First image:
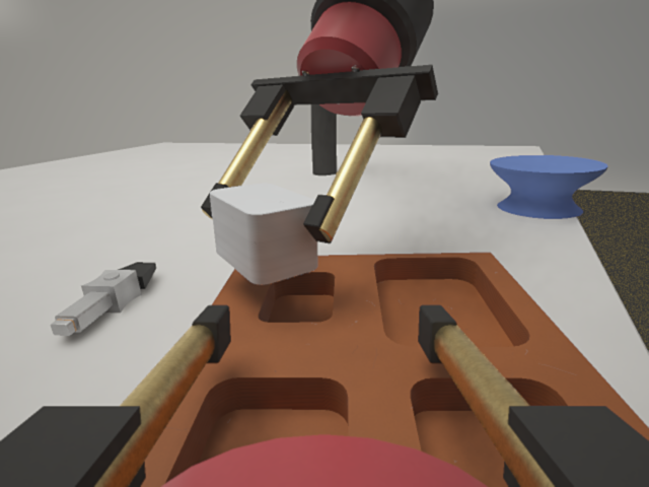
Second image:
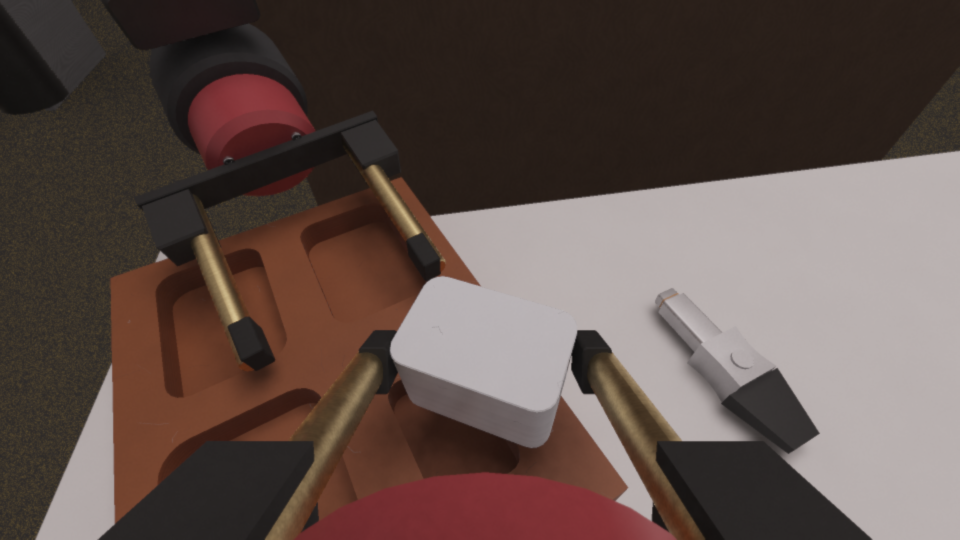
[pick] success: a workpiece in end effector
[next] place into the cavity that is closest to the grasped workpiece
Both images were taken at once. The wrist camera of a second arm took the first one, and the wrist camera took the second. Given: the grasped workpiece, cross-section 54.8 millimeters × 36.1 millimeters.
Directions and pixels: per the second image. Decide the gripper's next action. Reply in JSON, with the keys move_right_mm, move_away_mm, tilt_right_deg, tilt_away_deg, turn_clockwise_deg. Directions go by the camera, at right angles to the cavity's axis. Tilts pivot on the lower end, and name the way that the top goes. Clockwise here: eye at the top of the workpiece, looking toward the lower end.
{"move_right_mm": -15.7, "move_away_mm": -6.6, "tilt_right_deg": 2, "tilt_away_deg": 1, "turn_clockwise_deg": 39}
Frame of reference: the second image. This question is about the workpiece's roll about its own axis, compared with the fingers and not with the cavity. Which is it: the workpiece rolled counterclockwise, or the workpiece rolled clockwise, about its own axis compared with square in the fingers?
Clockwise
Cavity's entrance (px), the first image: (299, 294)
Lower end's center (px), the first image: (265, 258)
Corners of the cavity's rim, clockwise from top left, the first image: (274, 272), (335, 271), (332, 322), (254, 322)
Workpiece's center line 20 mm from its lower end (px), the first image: (262, 222)
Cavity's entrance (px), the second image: (451, 422)
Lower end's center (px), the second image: (487, 380)
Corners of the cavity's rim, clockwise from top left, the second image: (382, 388), (459, 349), (527, 461), (440, 516)
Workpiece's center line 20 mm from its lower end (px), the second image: (485, 355)
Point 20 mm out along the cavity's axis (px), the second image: (447, 402)
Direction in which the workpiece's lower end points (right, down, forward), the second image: [0.04, 0.64, 0.77]
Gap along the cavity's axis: 20.9 mm
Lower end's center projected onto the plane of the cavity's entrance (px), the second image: (487, 402)
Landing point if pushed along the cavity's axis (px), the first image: (268, 294)
